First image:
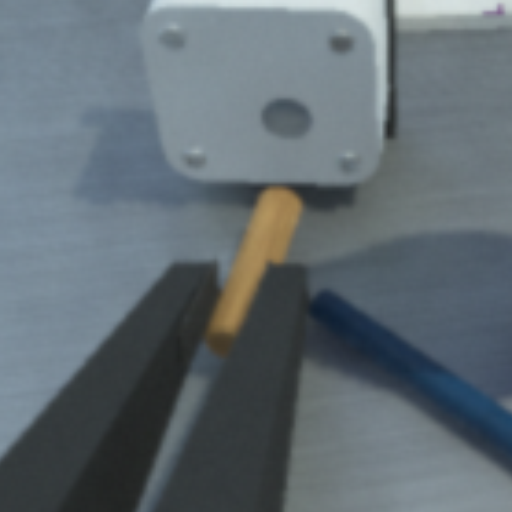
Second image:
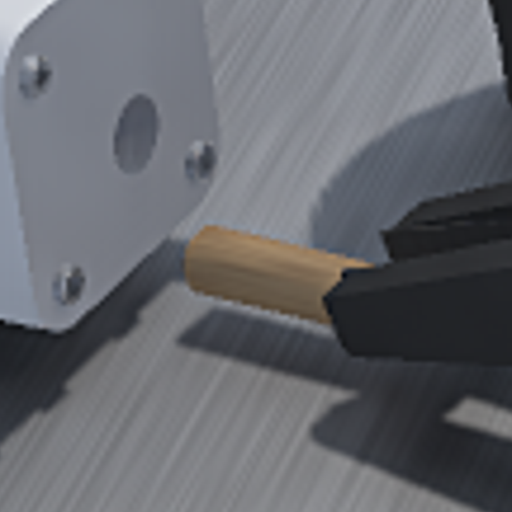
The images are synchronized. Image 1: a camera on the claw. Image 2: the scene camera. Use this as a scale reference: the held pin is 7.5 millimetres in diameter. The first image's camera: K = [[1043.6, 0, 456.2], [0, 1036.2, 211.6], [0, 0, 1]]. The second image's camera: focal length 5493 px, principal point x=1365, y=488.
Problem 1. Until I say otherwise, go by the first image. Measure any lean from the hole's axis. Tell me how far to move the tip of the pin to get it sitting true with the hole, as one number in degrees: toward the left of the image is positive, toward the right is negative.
5°
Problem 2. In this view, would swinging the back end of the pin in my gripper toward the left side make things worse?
Yes
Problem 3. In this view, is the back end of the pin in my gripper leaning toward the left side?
Yes
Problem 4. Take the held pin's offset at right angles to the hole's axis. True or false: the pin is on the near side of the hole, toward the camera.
False
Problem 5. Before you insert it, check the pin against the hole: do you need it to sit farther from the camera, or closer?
Closer
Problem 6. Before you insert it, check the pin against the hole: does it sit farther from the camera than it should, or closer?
Farther
